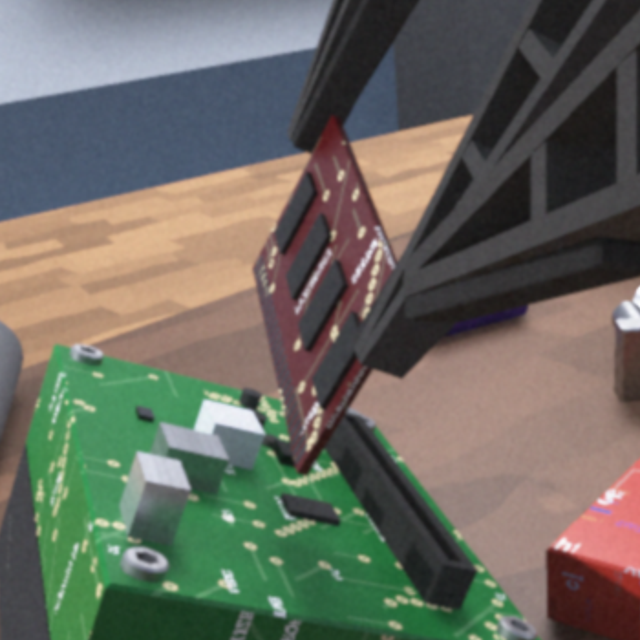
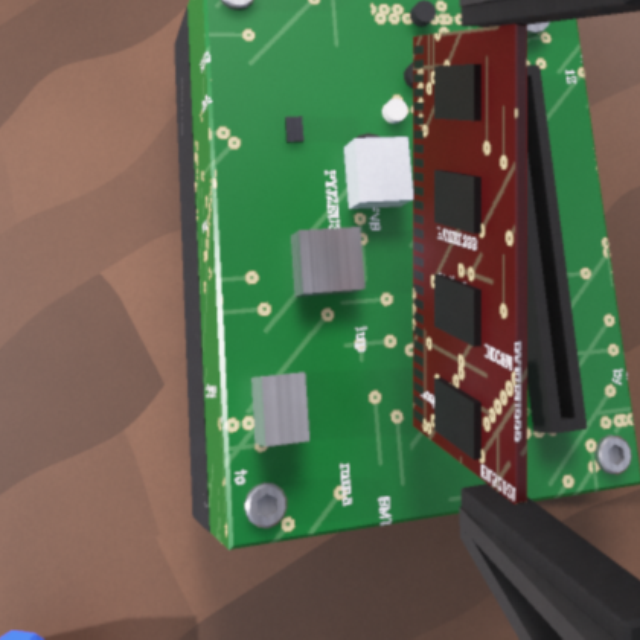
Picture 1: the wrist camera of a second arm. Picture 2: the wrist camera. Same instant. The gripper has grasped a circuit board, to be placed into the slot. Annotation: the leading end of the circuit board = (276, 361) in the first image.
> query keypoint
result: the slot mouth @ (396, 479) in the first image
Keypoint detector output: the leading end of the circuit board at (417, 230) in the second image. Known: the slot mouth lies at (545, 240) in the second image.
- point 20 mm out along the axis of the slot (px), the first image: (439, 373)
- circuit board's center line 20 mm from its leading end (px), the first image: (333, 258)
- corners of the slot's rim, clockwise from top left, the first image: (343, 414), (355, 417), (463, 563), (448, 560)
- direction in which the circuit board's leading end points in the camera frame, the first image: [-0.47, 0.72, 0.51]
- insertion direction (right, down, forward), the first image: [-0.35, 0.88, 0.32]
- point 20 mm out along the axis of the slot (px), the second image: (603, 221)
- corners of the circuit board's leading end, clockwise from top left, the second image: (412, 42), (422, 42), (422, 418), (412, 420)
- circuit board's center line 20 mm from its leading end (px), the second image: (479, 250)
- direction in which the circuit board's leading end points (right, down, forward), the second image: [-0.40, 0.00, 0.92]
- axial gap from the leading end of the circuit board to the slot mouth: 14.6 mm
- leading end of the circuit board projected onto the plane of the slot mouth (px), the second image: (388, 244)
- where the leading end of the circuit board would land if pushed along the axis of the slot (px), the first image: (246, 443)
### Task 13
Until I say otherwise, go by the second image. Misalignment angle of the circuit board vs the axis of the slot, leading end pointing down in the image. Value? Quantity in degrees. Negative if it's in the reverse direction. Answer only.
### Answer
-16
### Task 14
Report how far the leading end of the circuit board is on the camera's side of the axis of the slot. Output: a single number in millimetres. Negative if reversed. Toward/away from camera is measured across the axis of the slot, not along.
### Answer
26.0
